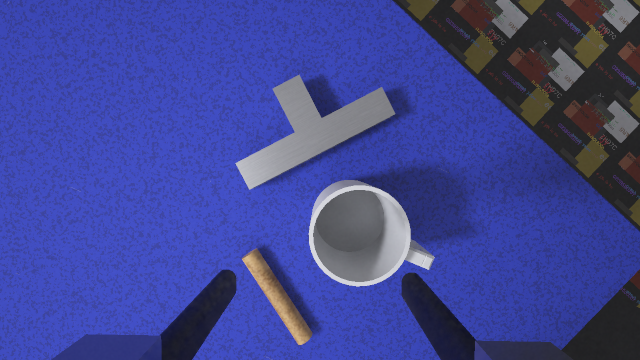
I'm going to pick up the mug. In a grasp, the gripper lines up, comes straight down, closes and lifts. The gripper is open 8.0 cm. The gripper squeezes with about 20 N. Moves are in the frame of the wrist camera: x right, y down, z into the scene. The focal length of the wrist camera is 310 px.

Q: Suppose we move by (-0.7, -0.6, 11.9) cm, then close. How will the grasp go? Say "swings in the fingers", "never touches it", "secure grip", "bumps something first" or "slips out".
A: secure grip

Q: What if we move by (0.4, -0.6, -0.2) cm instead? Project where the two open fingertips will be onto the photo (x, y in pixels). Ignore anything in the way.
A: (244, 272) and (409, 275)

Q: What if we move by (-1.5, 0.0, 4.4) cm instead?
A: (232, 259) and (359, 262)

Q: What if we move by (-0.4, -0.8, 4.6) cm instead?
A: (249, 246) and (374, 248)
